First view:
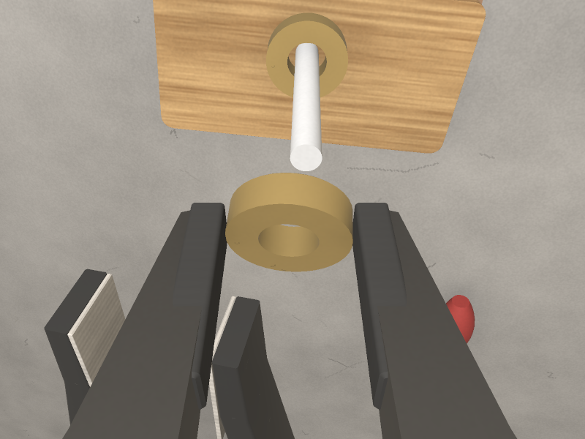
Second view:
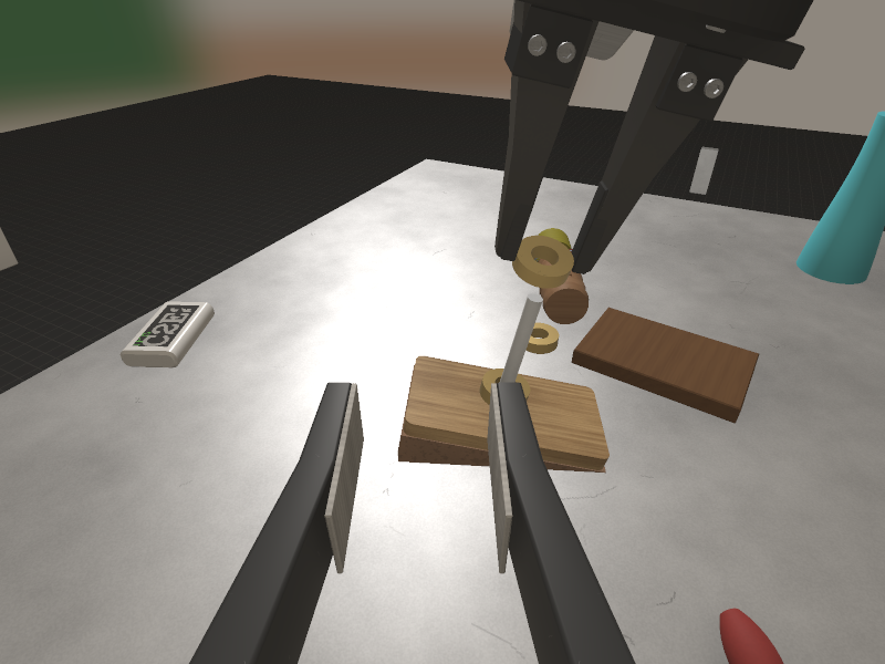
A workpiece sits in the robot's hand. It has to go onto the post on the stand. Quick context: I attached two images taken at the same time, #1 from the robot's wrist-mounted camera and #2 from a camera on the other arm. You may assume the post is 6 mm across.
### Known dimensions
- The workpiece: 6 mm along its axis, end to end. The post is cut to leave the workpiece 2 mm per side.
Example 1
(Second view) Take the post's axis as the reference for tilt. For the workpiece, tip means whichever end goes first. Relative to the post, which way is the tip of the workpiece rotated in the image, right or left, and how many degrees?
Left, 3 degrees
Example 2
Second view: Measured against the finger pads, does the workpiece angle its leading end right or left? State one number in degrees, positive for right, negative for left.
4
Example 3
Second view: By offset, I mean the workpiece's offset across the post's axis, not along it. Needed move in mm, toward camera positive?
-2.3 mm
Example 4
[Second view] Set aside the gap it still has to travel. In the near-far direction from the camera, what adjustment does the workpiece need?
Move it farther from the camera.
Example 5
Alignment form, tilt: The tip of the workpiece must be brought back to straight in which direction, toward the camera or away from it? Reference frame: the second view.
The tip must be brought back 16° toward the camera.
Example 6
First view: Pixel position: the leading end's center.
(291, 210)
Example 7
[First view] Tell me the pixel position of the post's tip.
(306, 158)
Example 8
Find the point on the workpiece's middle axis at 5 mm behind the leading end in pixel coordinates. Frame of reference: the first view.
(289, 235)
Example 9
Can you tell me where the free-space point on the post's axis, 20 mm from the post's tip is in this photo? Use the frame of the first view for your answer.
(305, 227)
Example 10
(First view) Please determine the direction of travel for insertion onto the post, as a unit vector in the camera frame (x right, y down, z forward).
[0.03, -0.64, 0.77]
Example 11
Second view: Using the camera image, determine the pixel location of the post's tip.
(535, 297)
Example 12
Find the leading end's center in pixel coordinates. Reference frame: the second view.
(540, 267)
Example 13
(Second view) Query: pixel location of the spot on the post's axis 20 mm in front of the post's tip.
(550, 251)
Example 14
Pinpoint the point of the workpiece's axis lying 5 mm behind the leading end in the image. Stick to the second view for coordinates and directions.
(544, 257)
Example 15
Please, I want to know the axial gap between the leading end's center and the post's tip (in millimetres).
13.6 mm
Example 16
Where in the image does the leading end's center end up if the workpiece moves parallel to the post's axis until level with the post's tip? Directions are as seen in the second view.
(529, 299)
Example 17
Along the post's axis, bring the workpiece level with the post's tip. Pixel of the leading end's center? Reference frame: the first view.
(293, 165)
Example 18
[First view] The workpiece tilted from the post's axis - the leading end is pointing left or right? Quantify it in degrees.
right, 2 degrees
